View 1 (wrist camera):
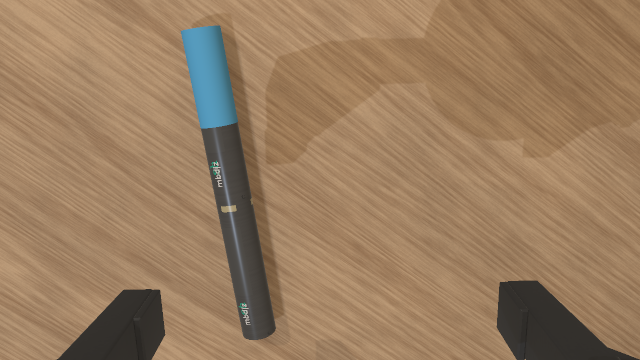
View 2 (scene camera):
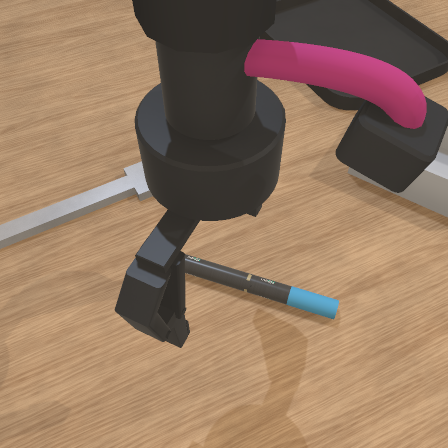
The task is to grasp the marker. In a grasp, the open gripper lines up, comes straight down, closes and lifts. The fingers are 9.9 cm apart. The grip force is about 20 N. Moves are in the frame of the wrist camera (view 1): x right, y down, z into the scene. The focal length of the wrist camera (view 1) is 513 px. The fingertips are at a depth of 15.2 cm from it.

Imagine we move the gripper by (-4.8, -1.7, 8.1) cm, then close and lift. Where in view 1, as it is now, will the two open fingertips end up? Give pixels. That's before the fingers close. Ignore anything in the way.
(112, 227) and (329, 222)

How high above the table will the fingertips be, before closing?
0.7 cm

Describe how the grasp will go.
It's held firmly, and lifts cleanly.
